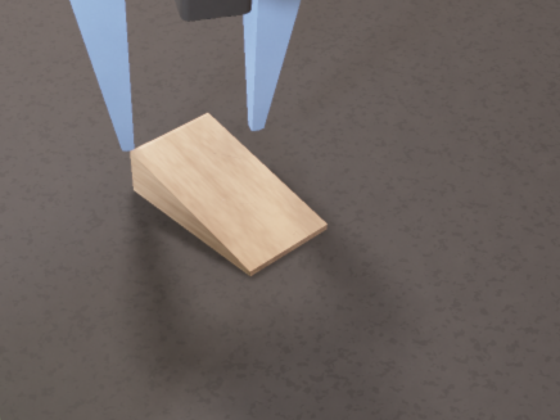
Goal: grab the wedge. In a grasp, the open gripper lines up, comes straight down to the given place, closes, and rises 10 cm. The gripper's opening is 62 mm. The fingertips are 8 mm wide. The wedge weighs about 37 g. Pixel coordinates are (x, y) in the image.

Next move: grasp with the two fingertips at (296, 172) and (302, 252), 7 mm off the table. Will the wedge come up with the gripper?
No.
